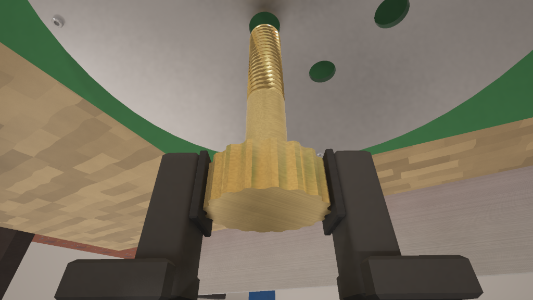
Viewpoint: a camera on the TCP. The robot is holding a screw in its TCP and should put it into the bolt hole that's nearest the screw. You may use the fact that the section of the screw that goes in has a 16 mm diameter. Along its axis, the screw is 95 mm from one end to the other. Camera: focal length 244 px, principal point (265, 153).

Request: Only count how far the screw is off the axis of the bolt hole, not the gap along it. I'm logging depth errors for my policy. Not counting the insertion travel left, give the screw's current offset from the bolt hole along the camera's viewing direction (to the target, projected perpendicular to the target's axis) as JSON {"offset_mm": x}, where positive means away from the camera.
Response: {"offset_mm": 3}

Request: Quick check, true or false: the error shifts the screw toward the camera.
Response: False

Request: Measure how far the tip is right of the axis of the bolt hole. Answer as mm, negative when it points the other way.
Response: 0
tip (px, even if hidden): (264, 38)
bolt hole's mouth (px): (264, 27)
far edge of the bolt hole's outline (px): (264, 42)
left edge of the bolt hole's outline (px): (249, 28)
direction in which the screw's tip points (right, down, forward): [-0.01, -0.83, 0.56]
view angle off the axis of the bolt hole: 29°

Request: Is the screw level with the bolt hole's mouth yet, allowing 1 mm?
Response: no
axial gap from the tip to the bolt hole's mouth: 5 mm
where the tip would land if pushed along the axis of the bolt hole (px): (264, 32)
